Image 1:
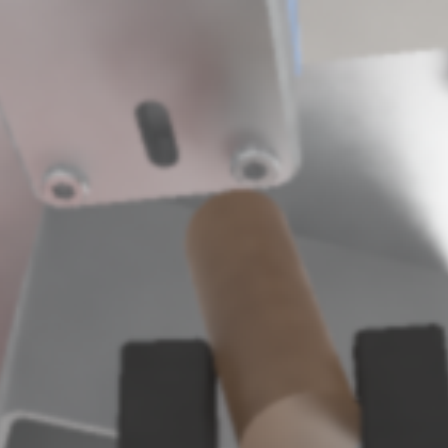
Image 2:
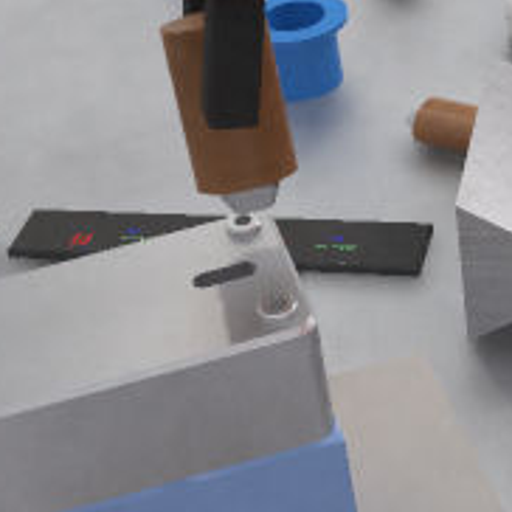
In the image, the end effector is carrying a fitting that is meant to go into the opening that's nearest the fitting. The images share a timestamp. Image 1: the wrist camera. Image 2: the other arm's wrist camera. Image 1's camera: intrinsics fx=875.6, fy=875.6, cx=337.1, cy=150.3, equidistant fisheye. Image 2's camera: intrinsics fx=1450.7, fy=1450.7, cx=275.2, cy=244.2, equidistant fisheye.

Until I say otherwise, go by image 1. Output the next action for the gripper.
Tilt the fitting's tail end 13.2° left and 3.3° to the far side, pivoting on its tip. Twist it 3.2° counterclockwise, as seen from its tail end. Move the fitting 9.0 mm left and 5.7 mm to the near side. Then push it straight in.
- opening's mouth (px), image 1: (157, 135)
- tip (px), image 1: (226, 209)
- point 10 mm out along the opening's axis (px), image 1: (150, 194)
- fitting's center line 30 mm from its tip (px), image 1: (294, 416)
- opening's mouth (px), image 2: (224, 274)
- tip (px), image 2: (254, 209)
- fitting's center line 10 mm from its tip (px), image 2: (241, 152)
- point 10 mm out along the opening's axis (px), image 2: (213, 224)
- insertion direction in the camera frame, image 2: [0.15, 0.80, 0.58]
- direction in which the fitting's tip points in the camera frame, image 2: [0.20, 0.90, 0.38]
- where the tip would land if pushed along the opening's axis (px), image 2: (260, 238)
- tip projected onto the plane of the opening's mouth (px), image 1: (227, 175)
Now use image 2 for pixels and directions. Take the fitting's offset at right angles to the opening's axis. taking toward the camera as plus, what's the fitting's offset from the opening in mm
-8.0 mm
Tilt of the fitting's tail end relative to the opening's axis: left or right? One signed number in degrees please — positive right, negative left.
-1.2
